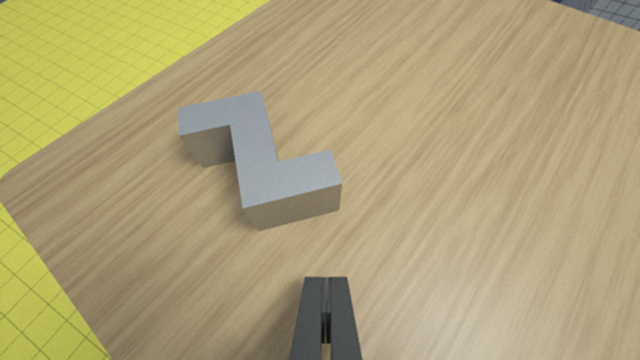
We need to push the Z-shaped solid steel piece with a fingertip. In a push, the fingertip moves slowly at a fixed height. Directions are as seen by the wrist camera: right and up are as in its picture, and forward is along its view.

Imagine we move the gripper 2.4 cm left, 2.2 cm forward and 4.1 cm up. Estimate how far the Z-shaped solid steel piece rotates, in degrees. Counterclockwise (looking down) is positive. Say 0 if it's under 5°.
0

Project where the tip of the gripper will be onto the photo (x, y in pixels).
(280, 201)

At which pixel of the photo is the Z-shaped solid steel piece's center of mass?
(259, 159)

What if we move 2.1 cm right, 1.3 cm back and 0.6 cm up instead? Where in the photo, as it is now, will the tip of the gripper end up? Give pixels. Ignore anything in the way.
(376, 289)

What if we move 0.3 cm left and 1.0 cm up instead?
(319, 271)
